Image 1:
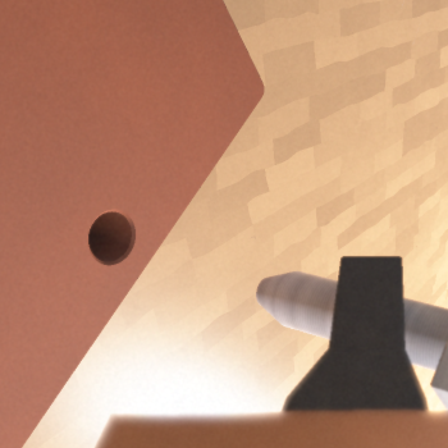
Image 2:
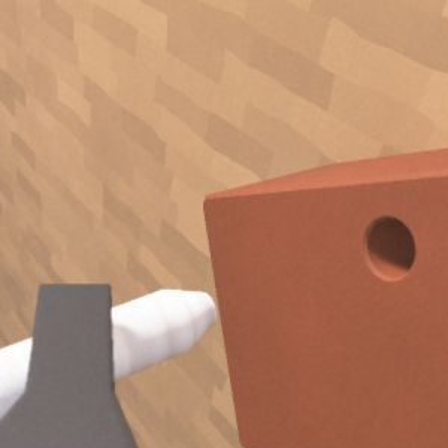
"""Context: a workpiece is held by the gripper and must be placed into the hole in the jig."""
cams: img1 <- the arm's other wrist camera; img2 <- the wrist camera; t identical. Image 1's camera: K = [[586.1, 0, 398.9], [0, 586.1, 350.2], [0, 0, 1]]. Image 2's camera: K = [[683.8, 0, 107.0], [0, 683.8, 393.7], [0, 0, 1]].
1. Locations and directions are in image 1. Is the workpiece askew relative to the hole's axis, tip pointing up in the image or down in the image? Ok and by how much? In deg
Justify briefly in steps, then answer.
Tip at (265, 291)
30 mm back along its center line: (405, 329)
If it were straight, that would be at (405, 340)
The difference has a component of 9.8 px up in the image
At about 5.79 px/mm, that's 9.8 / 5.79 = 1.7 mm
Its back end leans asin(1.7 / 30) = 3° that way, so its tip points down in the image
=> 3 deg down
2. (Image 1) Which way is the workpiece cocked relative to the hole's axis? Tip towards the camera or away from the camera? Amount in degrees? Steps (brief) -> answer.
If it were straight, the workpiece would be seen about 56° from end-on
It's seen about 54° from end-on
Its back end leans 56 - 54 = 2° towards the camera, so its tip points away from the camera
=> 2 deg away
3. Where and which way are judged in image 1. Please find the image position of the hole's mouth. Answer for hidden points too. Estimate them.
(112, 237)
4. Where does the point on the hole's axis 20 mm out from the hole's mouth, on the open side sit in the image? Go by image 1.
(183, 262)
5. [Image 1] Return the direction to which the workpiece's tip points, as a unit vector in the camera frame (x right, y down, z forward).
[-0.89, -0.26, 0.38]
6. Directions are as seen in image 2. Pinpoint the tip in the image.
(206, 308)
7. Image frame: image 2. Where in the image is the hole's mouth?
(388, 249)
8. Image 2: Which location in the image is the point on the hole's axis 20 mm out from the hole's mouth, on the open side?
(304, 276)
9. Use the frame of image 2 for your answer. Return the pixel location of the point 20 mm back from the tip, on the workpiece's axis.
(97, 351)
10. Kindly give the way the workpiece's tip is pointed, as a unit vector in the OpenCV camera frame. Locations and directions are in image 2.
[0.88, -0.36, 0.32]
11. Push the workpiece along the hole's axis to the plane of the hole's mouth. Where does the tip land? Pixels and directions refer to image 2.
(388, 249)
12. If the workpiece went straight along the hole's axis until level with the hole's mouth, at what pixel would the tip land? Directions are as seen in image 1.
(112, 237)
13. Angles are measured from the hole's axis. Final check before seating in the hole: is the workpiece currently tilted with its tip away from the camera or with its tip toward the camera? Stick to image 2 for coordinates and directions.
It is tilted with its tip 3° toward the camera.
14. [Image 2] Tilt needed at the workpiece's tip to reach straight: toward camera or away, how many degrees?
Away, 3°
